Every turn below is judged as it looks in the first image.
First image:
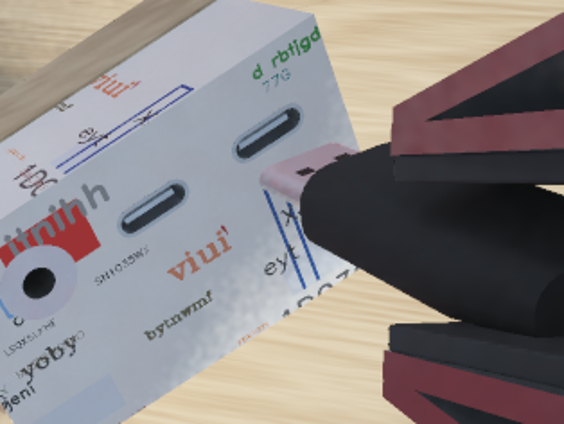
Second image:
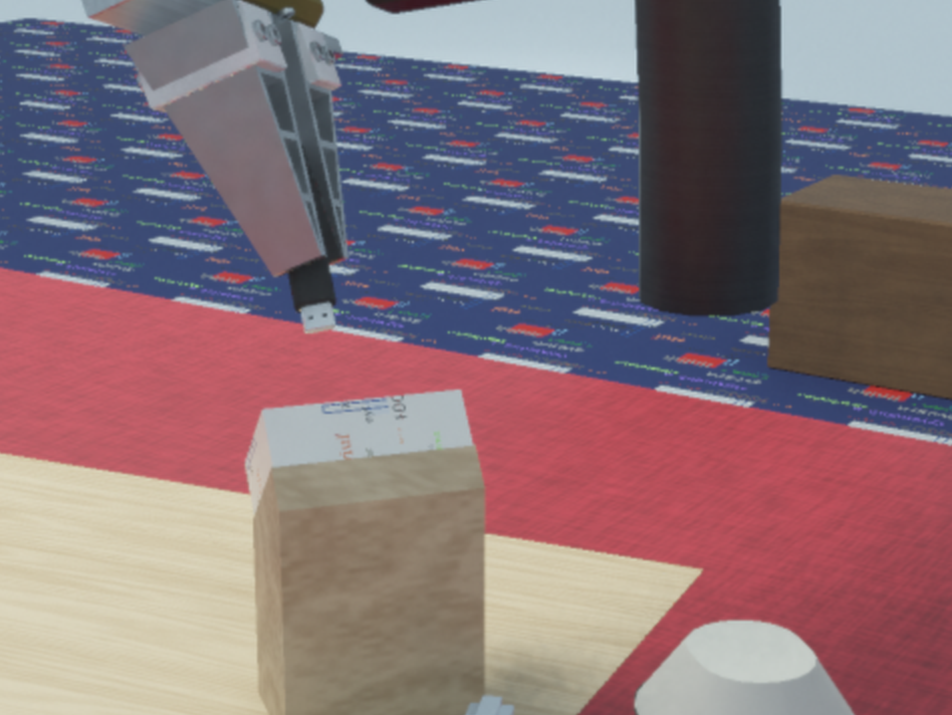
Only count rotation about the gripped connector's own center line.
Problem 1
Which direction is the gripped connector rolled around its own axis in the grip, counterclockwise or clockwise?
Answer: counterclockwise
